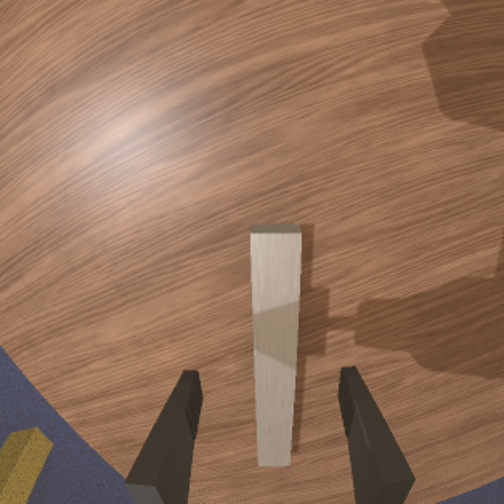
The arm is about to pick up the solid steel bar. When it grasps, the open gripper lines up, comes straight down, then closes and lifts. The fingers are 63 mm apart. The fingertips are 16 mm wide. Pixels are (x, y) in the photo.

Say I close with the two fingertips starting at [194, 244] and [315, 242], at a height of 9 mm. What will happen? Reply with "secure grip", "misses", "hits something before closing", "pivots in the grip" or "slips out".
pivots in the grip
